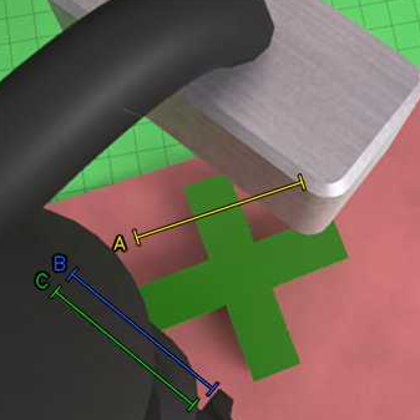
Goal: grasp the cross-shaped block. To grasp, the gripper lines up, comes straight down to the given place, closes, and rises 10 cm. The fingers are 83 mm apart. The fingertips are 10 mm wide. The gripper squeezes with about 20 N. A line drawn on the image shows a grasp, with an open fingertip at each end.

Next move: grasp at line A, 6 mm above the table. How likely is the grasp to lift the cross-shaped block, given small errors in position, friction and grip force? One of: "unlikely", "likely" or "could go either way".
likely
